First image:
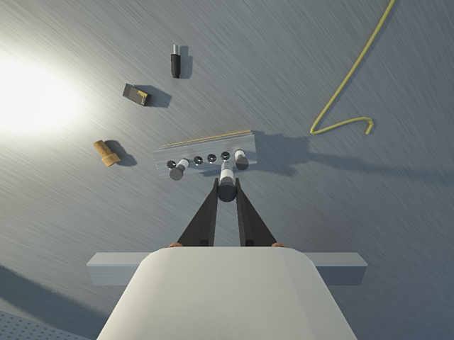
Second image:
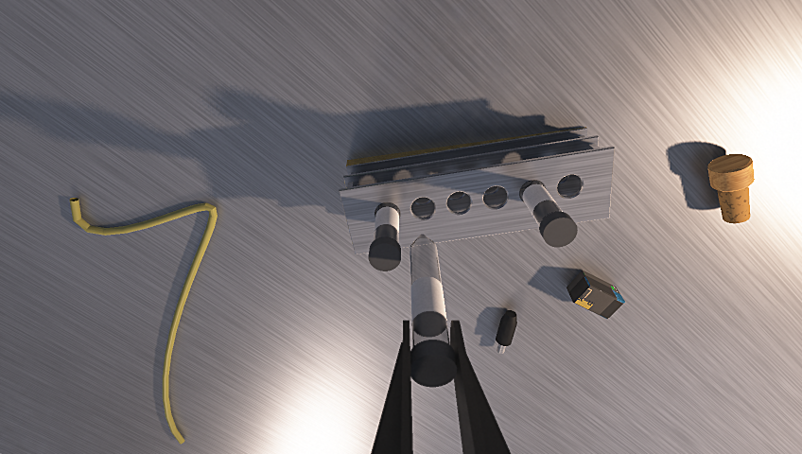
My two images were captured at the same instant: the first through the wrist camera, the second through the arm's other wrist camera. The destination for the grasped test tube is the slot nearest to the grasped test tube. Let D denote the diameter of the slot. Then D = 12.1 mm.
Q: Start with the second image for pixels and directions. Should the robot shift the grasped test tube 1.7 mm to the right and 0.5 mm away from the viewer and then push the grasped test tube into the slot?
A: Not yet. Tilt the grasped test tube's back end 2° toward the viewer, pivoting on its tip. Then make that move, and guide it straight in.
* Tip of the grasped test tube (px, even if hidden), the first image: (227, 163)
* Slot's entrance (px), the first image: (225, 156)
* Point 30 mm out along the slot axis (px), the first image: (225, 163)
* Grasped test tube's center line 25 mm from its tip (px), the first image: (227, 170)
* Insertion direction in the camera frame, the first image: [0.00, -0.36, 0.93]
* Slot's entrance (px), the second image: (423, 208)
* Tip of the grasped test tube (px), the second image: (422, 236)
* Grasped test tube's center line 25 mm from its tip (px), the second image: (425, 270)
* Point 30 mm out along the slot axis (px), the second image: (426, 237)
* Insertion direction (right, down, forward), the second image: [0.00, -0.47, 0.88]
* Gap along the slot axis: 29.6 mm
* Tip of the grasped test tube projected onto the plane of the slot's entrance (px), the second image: (419, 208)
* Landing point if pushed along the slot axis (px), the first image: (226, 156)
